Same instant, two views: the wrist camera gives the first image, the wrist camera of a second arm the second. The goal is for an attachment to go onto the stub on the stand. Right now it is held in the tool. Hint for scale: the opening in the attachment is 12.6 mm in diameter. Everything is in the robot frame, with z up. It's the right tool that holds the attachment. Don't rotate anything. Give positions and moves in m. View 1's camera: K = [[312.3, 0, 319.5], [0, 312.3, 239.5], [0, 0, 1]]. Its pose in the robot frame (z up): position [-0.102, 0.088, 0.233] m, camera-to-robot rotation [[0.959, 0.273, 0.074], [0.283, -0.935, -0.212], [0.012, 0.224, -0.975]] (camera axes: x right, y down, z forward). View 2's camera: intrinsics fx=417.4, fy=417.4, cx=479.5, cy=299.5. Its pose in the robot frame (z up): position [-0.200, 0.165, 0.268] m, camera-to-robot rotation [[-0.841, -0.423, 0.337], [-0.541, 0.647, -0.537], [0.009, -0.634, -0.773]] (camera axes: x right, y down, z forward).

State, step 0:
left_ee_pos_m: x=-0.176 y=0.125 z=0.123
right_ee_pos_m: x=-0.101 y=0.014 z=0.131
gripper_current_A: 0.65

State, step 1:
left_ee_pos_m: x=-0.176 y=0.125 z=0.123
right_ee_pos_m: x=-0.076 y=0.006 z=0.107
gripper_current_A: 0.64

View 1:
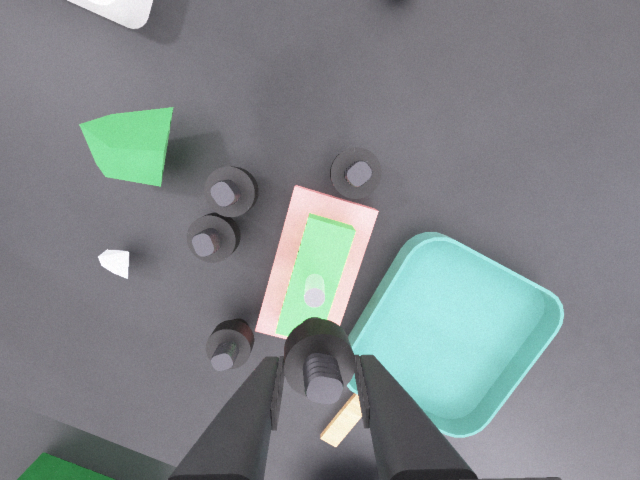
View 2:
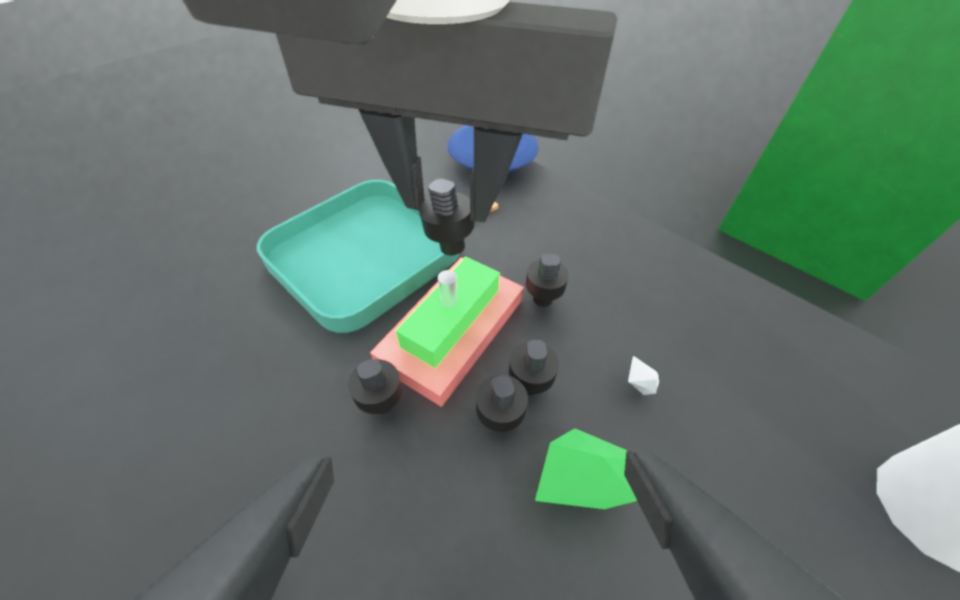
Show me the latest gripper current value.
0.64 A
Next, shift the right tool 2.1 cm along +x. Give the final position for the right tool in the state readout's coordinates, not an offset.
x=-0.055 y=0.006 z=0.107
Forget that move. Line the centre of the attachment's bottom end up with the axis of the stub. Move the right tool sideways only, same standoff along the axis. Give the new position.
x=-0.079 y=0.017 z=0.107
